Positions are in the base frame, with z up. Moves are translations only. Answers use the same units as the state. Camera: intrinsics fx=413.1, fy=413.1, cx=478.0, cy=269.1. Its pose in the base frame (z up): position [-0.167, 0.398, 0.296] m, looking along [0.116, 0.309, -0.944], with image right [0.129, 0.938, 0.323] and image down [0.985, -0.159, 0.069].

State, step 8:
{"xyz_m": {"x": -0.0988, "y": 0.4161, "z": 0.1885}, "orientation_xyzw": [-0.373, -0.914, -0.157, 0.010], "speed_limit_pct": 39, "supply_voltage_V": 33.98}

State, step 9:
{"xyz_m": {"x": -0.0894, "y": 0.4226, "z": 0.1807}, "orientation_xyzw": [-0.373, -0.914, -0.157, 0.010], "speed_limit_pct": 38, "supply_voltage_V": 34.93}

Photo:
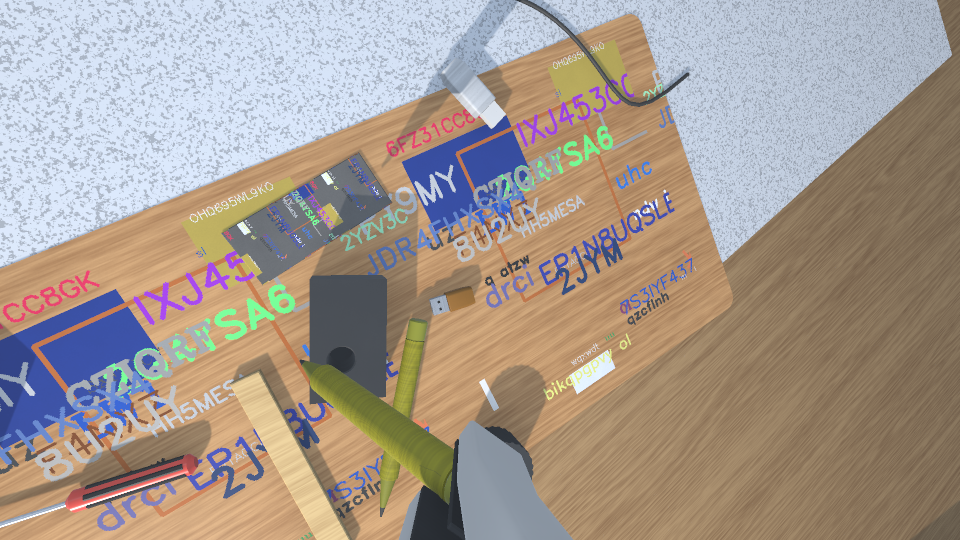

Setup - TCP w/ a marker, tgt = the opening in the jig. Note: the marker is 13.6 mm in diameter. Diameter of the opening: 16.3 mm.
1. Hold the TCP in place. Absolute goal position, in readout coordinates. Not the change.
{"x": -0.0894, "y": 0.4226, "z": 0.1807}

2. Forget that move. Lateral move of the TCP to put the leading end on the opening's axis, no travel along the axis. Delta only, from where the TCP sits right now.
{"x": 0.0129, "y": 0.0190, "z": 0.0000}

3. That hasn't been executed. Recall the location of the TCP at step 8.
{"x": -0.0988, "y": 0.4161, "z": 0.1885}
